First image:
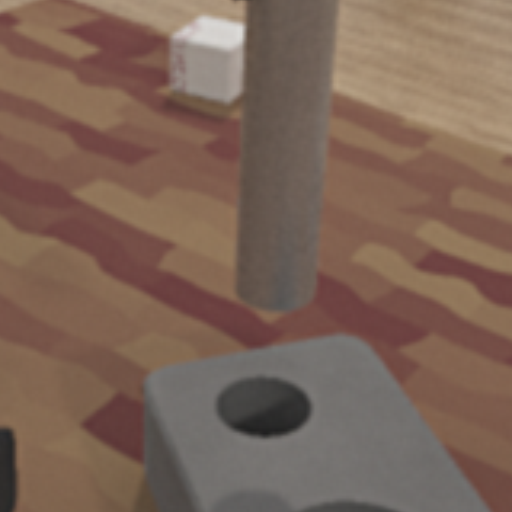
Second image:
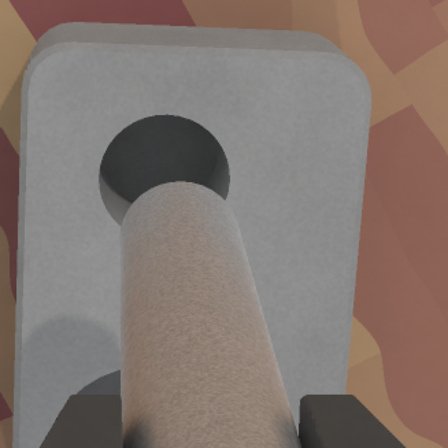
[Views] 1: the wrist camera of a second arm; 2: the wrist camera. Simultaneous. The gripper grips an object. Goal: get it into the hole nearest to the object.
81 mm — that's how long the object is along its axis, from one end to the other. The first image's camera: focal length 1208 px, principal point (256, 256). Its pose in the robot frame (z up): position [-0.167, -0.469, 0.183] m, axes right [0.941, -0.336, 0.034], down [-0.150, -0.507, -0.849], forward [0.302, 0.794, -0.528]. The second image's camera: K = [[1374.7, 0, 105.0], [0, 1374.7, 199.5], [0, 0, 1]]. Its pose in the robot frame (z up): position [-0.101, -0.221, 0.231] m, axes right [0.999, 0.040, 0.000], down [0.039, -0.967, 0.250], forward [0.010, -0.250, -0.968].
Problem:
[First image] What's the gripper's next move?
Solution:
It's lined up and straight, so guide it straight in.
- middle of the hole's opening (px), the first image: (263, 406)
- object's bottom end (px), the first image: (274, 288)
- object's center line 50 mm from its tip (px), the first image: (288, 68)
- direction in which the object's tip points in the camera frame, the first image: [-0.04, 0.83, 0.56]
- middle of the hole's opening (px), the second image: (164, 179)
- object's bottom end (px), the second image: (179, 239)
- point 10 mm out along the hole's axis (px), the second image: (167, 194)
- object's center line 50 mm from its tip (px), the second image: (200, 385)
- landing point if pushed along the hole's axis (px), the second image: (169, 185)
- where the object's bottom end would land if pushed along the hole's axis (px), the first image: (268, 408)

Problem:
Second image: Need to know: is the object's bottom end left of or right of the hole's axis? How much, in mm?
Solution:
right, 1 mm
